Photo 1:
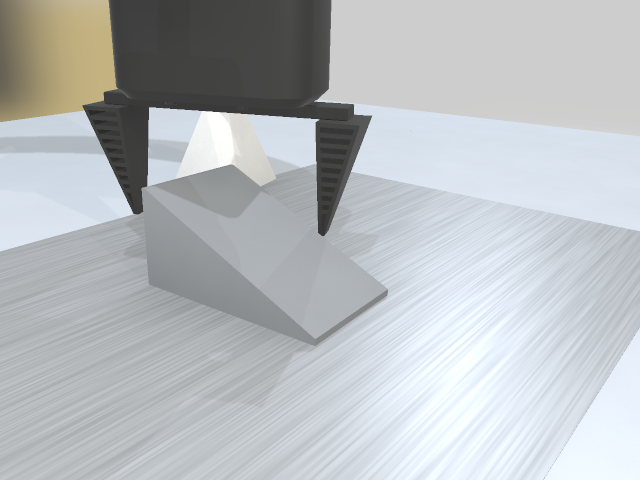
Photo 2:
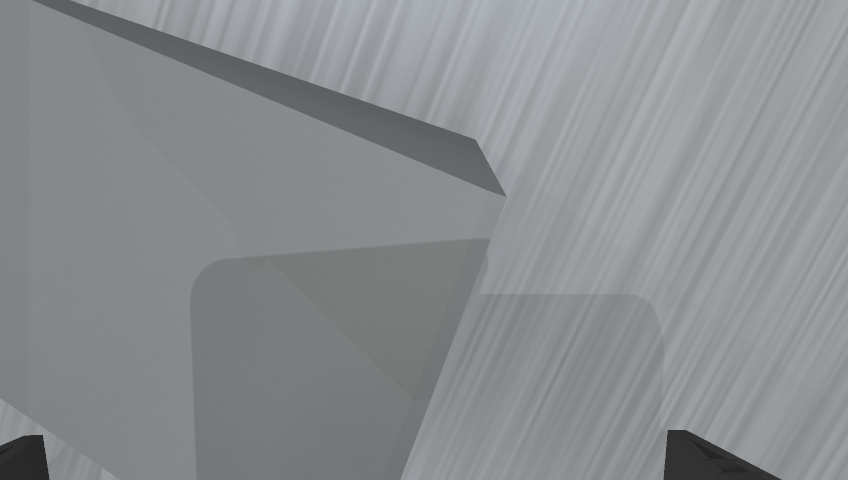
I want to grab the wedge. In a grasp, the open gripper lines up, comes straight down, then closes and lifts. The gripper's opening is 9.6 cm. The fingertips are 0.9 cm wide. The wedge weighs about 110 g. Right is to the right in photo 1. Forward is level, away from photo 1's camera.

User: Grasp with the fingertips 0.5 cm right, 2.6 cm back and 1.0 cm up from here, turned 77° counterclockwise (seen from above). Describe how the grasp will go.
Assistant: It's held firmly, and lifts cleanly.
